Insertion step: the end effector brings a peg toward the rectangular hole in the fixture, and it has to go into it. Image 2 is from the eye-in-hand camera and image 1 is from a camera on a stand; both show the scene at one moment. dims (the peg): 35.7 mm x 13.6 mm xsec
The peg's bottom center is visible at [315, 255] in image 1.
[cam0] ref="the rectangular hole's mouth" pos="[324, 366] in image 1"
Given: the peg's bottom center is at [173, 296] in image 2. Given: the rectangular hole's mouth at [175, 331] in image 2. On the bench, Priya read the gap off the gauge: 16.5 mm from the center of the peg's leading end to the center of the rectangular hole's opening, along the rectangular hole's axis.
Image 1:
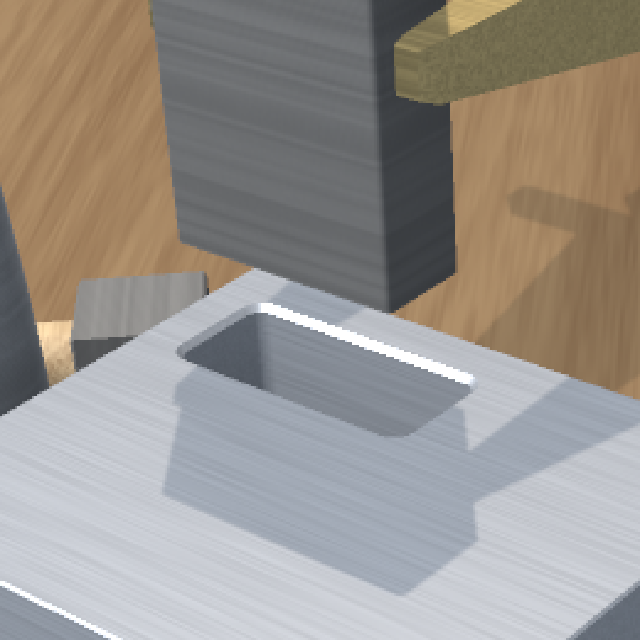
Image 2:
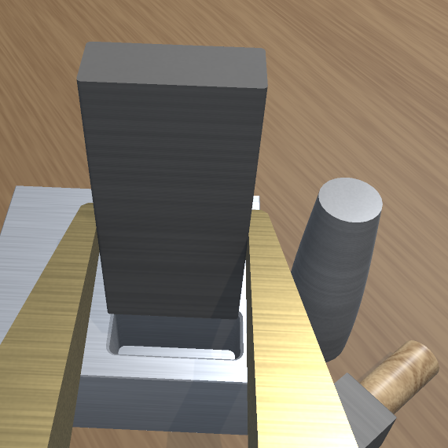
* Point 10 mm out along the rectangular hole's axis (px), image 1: [318, 298]
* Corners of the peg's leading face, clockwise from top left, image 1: [175, 240], [247, 201], [460, 270], [390, 314]
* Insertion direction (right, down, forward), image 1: [0.07, 0.80, 0.60]
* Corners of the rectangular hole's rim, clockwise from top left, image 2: [114, 305], [240, 311], [240, 358], [107, 352]
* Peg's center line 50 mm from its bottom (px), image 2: [173, 162]
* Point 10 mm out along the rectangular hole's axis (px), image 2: [175, 311]
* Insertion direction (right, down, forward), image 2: [-0.02, 0.68, 0.73]
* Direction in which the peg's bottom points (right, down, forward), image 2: [-0.02, 0.68, 0.73]
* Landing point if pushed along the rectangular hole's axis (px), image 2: [173, 329]
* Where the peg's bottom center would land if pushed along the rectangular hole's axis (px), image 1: [324, 370]

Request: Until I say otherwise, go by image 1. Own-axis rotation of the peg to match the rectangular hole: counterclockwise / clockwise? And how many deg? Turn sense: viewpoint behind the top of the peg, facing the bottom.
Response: 0°

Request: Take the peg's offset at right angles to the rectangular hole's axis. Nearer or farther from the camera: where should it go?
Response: farther

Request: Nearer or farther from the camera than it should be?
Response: nearer

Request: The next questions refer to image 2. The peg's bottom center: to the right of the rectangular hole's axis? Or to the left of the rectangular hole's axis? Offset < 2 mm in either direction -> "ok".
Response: ok
